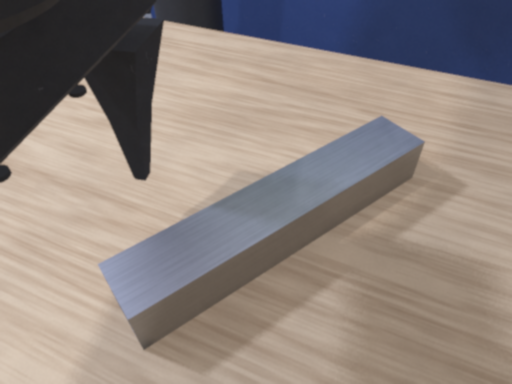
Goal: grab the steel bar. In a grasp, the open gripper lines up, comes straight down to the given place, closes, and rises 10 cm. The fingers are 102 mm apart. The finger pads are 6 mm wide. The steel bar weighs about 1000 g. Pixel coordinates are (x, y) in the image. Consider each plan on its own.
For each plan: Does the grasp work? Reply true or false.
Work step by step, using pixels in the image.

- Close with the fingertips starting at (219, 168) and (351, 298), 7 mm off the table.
Way in: clear.
The fingers overlap it by 19 mm from their tips.
Width at the pads: 29 mm
Once gripped, the pads press on it head-on.
Weight: about 1000 g
Center of mass: (282, 213), 3 mm horizontally from the middle of where it's gripped
The pads can hold that.
Answer: true

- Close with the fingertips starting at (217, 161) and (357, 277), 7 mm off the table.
Way in: clear.
The fingers overlap it by 19 mm from their tips.
Width at the pads: 29 mm
Once gripped, the pads press on it head-on.
Weight: about 1000 g
Center of mass: (282, 213), 3 mm horizontally from the middle of where it's gripped
The pads can hold that.
Answer: true

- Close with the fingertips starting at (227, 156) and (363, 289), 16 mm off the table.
Way in: clear.
The fingers overlap it by 11 mm from their tips.
Width at the pads: 29 mm
Once gripped, the pads press on it head-on.
Weight: about 1000 g
Center of mass: (282, 213), 0 mm horizontally from the middle of where it's gripped
The pads can hold that.
Answer: true

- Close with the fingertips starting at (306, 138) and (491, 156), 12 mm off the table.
Way in: clear.
The fingers overlap it by 15 mm from their tips.
They meet a corner or a slope.
That's too steep for friction to hold.
Answer: false

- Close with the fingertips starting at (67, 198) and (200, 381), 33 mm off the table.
Way in: clear.
Between the pads: nothing. They close 7 mm short of it.
Answer: false
